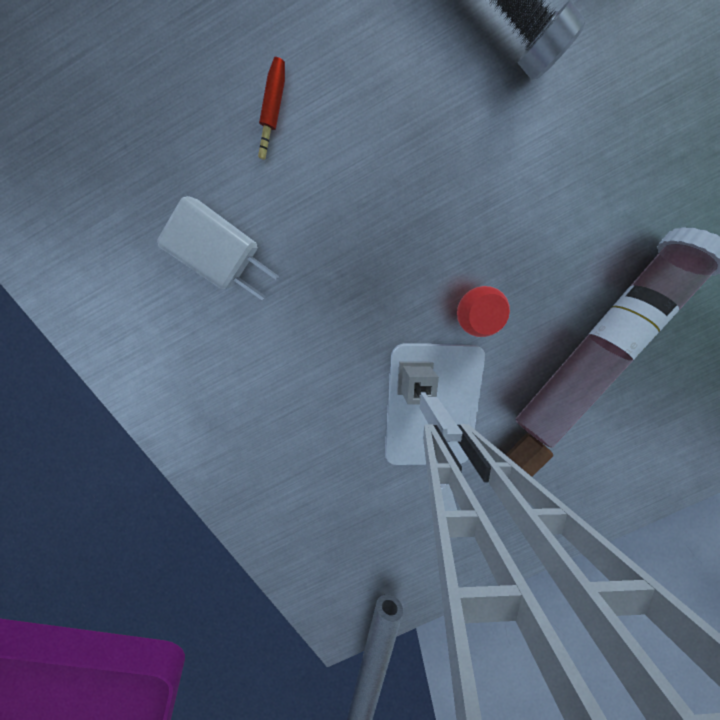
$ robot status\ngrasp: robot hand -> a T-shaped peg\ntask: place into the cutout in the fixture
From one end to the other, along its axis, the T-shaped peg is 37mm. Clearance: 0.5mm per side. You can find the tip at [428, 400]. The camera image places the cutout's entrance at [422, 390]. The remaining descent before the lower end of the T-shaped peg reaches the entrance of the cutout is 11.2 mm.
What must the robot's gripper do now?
It's lined up and straight, so push it straight in.
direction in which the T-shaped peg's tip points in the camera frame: [-0.07, -0.30, 0.95]
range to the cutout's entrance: 19.0 cm
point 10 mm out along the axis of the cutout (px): [427, 398]
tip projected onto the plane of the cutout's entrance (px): [422, 391]
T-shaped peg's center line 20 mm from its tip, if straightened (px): [439, 418]
